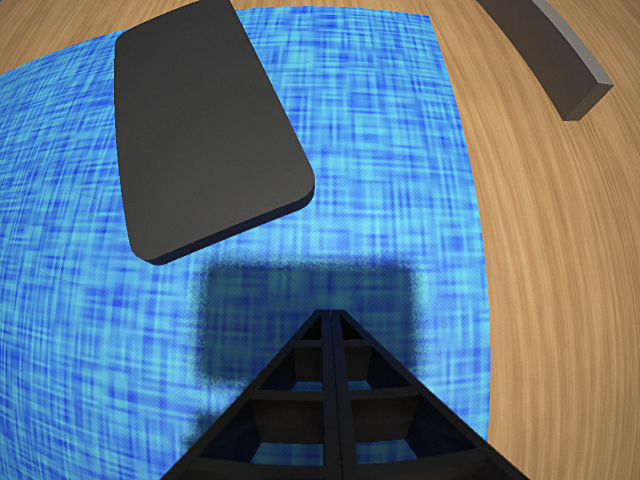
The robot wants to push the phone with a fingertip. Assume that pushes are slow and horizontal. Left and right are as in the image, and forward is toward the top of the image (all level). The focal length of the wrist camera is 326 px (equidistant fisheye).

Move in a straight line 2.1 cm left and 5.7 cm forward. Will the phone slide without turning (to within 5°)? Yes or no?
No

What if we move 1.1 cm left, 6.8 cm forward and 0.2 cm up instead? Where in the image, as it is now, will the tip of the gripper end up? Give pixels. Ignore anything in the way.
[295, 121]
